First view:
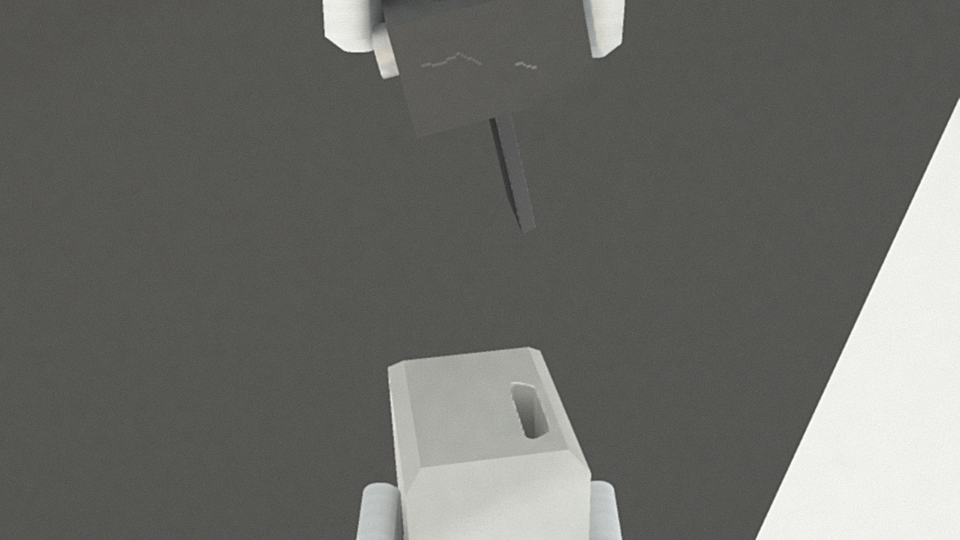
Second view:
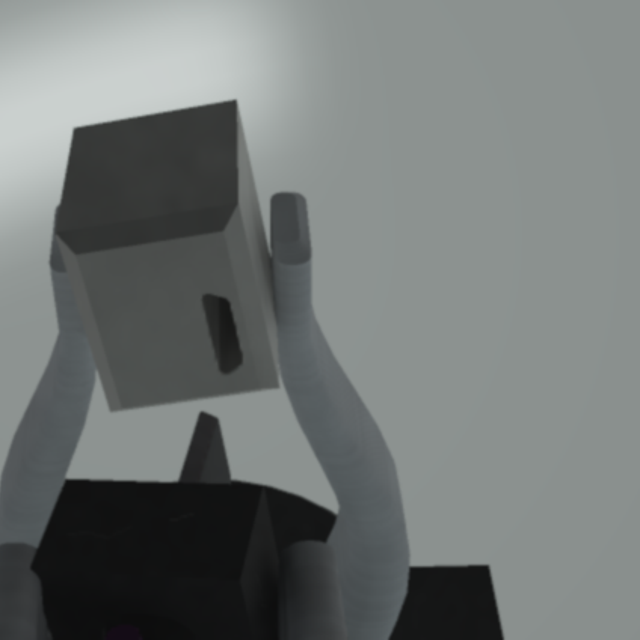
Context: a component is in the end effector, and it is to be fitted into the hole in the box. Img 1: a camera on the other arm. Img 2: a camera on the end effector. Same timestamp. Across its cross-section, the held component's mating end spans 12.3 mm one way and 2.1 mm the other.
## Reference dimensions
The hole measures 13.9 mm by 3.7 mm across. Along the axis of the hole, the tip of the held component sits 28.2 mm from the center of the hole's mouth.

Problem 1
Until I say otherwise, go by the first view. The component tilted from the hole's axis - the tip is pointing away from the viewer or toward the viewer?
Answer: Away

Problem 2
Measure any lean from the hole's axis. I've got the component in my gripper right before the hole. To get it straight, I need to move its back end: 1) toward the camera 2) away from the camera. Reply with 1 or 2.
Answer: 2

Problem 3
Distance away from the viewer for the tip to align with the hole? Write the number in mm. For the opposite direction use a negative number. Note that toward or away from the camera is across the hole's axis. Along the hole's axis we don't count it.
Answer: -5

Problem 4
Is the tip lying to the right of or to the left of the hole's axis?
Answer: Left

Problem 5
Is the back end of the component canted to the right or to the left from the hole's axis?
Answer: Left

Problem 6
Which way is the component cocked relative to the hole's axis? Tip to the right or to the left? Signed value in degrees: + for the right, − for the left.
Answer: 11
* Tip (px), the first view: [522, 214]
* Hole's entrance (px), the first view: [529, 408]
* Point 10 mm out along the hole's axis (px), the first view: [529, 348]
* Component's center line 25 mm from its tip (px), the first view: [480, 34]
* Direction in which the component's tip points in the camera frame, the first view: [0.22, 0.86, 0.46]
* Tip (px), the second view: [217, 448]
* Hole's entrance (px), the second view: [223, 334]
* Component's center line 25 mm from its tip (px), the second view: [169, 612]
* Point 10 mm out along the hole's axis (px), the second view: [223, 380]
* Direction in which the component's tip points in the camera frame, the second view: [0.24, -0.57, 0.79]
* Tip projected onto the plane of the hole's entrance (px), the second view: [217, 306]
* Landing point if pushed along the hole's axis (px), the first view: [524, 390]
